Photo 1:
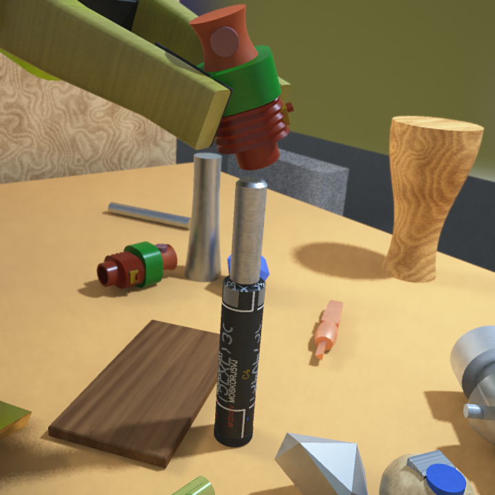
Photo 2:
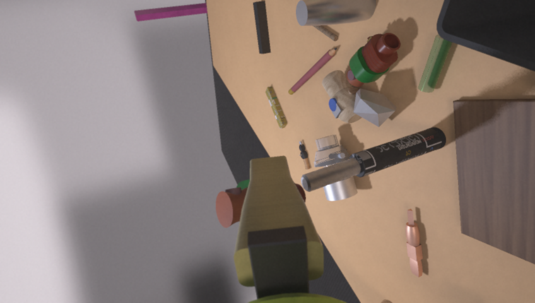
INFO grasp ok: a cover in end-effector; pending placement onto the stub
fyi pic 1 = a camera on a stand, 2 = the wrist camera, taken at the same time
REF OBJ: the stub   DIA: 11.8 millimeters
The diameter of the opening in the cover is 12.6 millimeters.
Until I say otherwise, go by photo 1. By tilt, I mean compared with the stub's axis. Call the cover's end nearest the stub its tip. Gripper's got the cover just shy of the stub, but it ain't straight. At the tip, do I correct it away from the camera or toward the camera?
Toward

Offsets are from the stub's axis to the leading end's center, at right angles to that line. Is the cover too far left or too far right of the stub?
right

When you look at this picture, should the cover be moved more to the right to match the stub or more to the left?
left

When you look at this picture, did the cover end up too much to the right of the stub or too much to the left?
right

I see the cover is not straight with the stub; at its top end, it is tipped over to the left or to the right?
It is tipped to the left.

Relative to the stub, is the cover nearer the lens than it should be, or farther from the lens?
Farther
